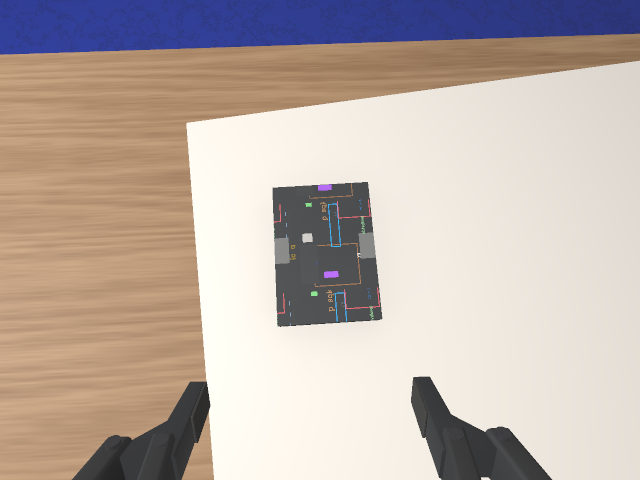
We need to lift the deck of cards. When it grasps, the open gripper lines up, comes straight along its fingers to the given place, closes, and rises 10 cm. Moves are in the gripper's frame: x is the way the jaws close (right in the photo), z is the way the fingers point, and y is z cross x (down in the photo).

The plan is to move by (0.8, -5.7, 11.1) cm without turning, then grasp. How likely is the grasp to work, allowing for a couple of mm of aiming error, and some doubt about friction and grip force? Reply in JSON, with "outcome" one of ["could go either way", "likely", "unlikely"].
{"outcome": "unlikely"}

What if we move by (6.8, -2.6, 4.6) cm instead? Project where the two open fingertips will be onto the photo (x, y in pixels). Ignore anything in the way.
(365, 280) and (530, 277)

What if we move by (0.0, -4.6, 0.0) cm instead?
(193, 291) and (421, 287)

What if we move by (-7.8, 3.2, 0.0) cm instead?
(35, 457) and (225, 453)

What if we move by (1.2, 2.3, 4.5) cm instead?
(258, 364) and (409, 361)
